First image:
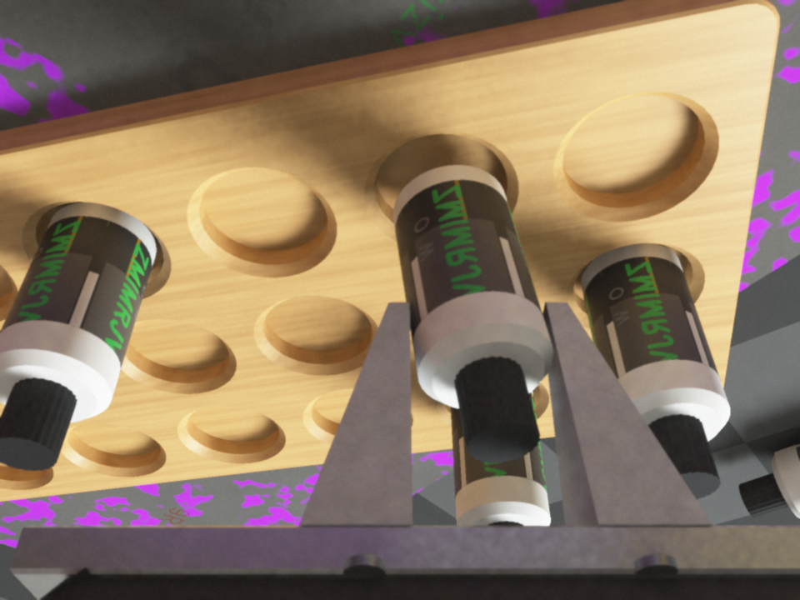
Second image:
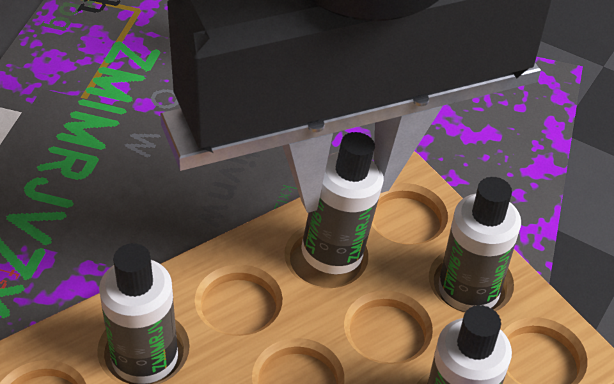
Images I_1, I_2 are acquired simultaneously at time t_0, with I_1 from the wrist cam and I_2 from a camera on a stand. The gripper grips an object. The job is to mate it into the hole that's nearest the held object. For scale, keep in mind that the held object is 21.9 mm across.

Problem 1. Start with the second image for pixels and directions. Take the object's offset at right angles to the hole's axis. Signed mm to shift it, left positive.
1.7 mm

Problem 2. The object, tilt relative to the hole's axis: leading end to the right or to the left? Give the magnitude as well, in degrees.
left, 6°

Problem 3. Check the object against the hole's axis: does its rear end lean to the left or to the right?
right

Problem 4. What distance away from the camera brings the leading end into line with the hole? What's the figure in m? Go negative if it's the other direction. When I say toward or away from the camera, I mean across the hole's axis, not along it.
+0.0005

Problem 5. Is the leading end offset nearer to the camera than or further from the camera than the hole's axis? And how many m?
nearer, 0.0005 m

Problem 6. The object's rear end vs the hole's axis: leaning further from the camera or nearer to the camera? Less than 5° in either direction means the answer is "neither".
neither
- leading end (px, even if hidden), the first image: (448, 204)
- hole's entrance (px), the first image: (441, 195)
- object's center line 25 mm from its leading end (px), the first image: (470, 298)
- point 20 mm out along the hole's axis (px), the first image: (445, 269)
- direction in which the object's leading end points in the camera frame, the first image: [-0.11, -0.74, 0.66]
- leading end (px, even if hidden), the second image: (331, 253)
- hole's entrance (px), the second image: (326, 254)
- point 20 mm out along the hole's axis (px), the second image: (329, 217)
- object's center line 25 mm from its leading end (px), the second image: (343, 205)
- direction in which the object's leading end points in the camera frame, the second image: [-0.14, 0.69, 0.71]
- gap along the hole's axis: 0.0011 m
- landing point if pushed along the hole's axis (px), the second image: (331, 255)
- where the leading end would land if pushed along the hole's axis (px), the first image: (447, 200)

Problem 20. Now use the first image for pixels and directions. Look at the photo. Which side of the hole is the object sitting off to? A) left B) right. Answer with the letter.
B

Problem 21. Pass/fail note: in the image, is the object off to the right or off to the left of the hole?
Off to the right

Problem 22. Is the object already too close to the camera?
No

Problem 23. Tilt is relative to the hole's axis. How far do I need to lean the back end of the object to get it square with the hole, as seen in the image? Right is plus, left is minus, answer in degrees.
-6°

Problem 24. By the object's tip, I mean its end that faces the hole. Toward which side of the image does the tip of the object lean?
Left
